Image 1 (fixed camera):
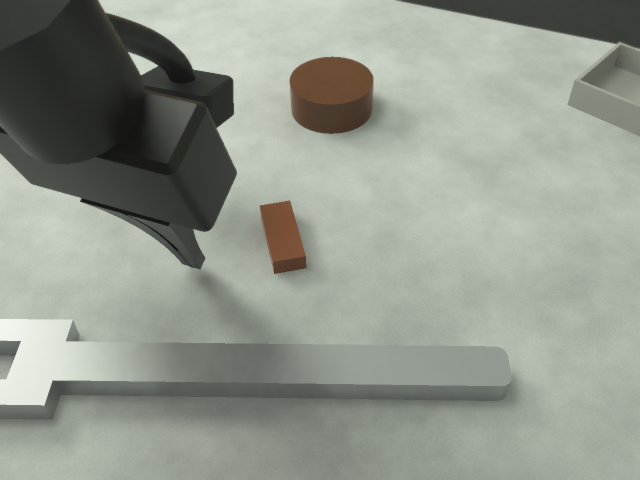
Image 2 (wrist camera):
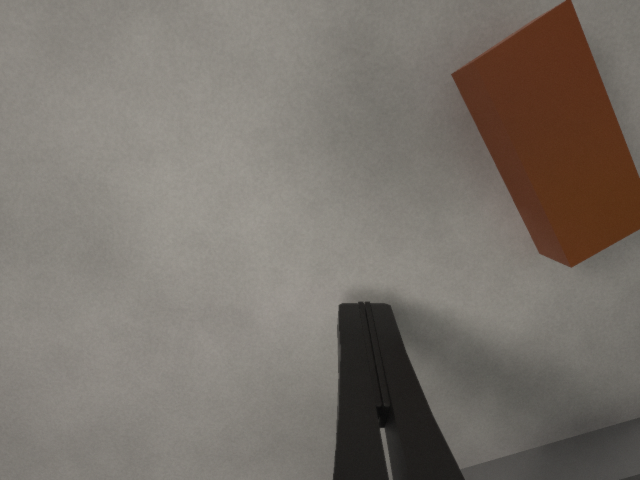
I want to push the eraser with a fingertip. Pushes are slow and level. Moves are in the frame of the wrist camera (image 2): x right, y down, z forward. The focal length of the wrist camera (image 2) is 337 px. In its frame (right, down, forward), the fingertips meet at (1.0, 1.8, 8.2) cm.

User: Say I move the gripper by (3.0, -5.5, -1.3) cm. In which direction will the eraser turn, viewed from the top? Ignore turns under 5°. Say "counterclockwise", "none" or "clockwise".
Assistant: clockwise

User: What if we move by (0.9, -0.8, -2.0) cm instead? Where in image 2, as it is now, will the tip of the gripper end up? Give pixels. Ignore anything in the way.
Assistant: (423, 294)

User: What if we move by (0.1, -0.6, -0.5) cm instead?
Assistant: (367, 290)

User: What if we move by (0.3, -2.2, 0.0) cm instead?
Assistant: (374, 224)
